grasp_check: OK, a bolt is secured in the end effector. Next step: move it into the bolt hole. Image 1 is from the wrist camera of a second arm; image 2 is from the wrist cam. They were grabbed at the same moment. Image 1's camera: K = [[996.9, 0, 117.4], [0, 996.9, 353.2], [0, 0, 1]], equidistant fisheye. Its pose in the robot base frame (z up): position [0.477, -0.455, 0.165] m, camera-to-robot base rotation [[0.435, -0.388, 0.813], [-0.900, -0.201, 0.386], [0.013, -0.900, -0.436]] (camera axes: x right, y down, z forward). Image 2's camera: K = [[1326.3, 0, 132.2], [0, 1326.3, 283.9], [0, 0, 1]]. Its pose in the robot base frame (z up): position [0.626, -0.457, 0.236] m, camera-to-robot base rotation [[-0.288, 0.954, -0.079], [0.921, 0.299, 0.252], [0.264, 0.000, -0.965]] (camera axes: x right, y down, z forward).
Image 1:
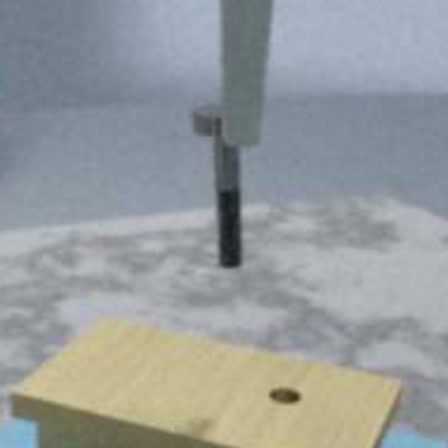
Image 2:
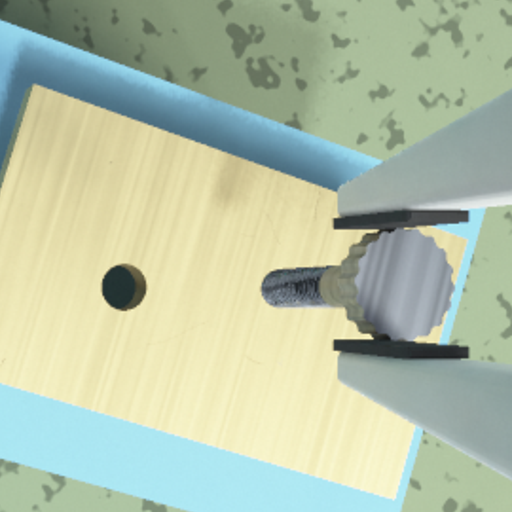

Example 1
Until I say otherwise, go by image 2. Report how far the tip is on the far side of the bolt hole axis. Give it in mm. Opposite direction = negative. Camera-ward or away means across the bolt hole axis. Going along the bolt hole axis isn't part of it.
10
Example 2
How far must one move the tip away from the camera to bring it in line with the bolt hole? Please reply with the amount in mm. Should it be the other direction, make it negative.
-10
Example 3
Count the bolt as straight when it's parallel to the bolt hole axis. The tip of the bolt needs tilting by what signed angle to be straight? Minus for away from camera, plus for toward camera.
-4.4°
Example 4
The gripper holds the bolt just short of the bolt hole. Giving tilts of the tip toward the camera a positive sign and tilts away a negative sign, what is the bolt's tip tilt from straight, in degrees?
+4.4°
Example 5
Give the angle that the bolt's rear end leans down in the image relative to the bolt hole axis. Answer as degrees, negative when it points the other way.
-1.1
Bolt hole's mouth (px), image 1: (284, 396)
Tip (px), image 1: (229, 265)
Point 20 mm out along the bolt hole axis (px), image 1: (296, 280)
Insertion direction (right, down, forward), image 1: [-0.01, 0.90, 0.44]
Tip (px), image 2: (277, 288)
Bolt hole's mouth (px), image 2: (124, 287)
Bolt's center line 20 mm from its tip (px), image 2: (379, 285)
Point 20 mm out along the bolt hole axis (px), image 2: (175, 287)
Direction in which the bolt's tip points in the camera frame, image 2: [-0.34, 0.02, 0.94]
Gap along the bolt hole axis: 22 mm
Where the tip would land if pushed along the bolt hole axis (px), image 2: (209, 288)
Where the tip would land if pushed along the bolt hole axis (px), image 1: (221, 390)
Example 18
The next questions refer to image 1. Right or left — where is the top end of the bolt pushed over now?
It is pushed over to the left.
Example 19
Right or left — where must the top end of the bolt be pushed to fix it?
It must be pushed to the right.
